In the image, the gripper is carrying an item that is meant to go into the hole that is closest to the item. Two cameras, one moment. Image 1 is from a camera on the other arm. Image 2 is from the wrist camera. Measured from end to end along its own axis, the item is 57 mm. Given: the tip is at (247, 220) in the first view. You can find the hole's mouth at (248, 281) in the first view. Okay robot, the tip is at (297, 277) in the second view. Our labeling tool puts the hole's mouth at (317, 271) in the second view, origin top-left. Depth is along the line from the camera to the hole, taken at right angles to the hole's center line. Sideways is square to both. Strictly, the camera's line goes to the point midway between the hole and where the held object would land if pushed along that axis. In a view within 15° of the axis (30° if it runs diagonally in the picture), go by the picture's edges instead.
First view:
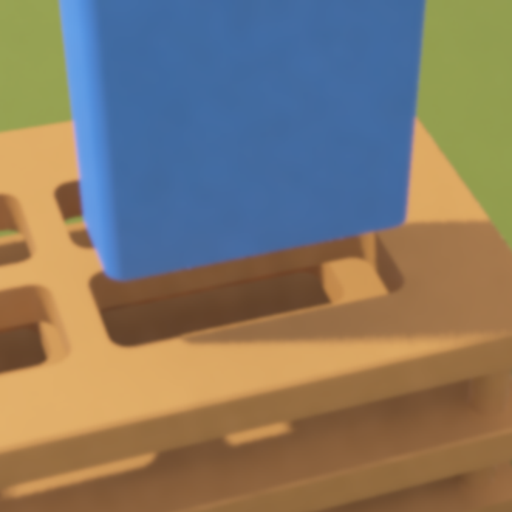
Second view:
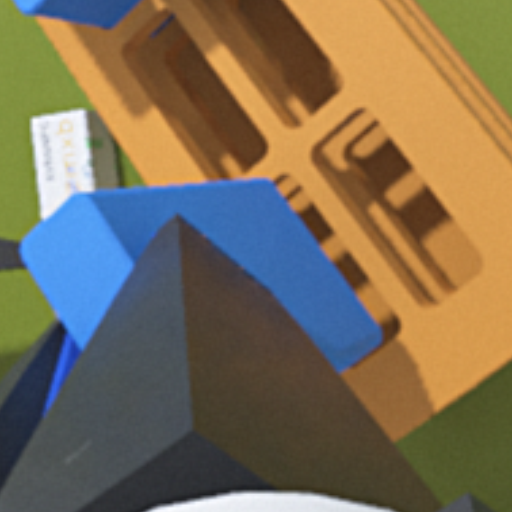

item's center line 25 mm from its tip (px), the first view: (245, 22)
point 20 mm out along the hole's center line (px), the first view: (246, 138)
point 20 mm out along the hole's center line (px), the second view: (271, 285)
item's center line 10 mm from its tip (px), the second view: (274, 284)
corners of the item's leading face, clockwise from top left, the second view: (216, 219), (266, 176), (384, 336), (329, 377)
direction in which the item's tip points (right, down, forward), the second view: [0.42, 0.06, 0.90]
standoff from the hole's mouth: 0.89 cm
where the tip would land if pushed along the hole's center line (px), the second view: (317, 271)
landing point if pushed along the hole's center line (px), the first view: (248, 281)
